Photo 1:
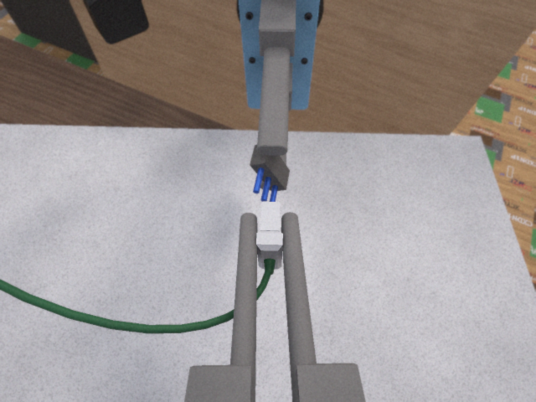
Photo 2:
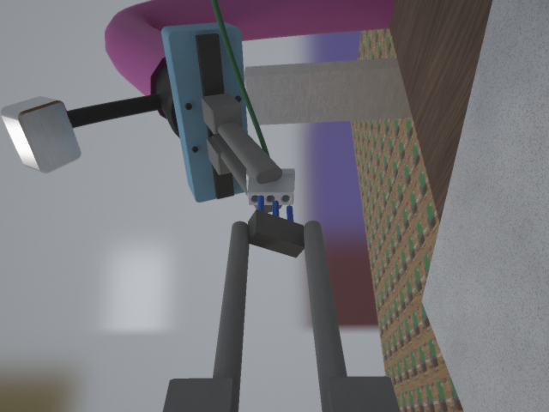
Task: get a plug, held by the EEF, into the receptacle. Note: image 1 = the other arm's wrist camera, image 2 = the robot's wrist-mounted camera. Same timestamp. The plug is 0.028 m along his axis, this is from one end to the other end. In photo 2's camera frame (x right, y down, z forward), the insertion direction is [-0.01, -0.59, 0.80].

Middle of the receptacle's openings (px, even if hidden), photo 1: [271, 213]
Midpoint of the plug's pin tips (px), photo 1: [263, 200]
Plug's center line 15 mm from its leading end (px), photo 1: [268, 176]
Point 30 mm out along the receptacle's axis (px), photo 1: [272, 163]
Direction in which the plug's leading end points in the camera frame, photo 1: [-0.18, 0.85, -0.50]
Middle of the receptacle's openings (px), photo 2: [270, 199]
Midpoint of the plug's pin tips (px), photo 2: [275, 202]
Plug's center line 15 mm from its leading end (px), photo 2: [276, 224]
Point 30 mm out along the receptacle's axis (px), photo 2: [270, 236]
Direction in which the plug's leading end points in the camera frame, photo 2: [-0.02, -0.70, 0.71]
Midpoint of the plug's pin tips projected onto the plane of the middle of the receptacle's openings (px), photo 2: [275, 192]
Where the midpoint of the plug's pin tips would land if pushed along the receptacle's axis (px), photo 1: [263, 215]
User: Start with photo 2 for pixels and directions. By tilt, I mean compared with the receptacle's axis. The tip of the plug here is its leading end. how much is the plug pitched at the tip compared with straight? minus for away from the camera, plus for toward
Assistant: +8°
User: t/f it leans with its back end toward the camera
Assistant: false
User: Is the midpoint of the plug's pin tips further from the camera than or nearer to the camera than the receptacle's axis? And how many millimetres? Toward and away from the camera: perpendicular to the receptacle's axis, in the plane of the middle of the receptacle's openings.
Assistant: 4.0 mm nearer
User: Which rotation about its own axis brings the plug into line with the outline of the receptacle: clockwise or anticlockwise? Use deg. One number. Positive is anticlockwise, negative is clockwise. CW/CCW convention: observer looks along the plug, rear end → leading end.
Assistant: 27
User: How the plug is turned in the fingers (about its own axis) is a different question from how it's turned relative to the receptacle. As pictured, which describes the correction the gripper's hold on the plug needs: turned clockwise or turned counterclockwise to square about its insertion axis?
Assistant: It needs to be turned counterclockwise.
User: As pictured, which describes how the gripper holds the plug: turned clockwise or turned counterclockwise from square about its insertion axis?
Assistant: It's held turned clockwise from square.
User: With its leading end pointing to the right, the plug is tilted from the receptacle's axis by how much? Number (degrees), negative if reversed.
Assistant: 0
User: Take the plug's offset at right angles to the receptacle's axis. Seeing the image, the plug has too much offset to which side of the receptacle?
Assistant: The right
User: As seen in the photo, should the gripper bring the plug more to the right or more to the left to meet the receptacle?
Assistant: It should bring it more to the left.
